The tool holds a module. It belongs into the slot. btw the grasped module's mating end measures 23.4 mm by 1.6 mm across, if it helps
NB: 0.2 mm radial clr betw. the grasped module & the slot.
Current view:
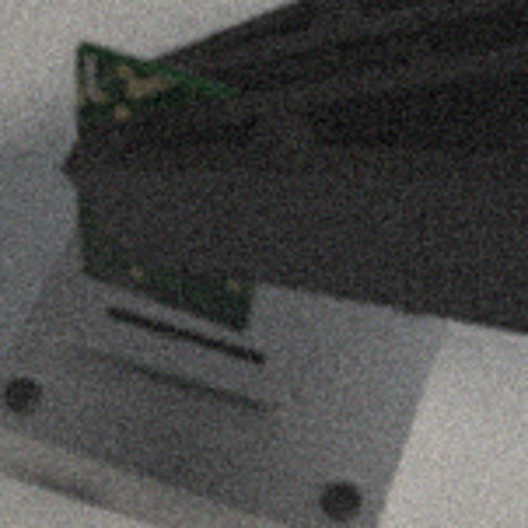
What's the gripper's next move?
Swing the module's top 5° to the left and 2° further from the camera, pivoting on its tip. Move the module 2.7 mm to the right and 2.3 mm further from the camera. Then push it straight in.

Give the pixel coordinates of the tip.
[162, 300]

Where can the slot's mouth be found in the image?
[185, 335]

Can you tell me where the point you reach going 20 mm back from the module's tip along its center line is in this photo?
[171, 209]

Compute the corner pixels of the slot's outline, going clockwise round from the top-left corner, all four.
[110, 305], [267, 354], [262, 366], [104, 316]

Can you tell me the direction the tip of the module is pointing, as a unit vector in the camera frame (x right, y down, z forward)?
[-0.12, 0.37, 0.92]

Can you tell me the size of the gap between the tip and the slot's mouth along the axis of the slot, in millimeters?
12.6

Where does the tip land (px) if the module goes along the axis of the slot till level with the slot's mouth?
[167, 350]
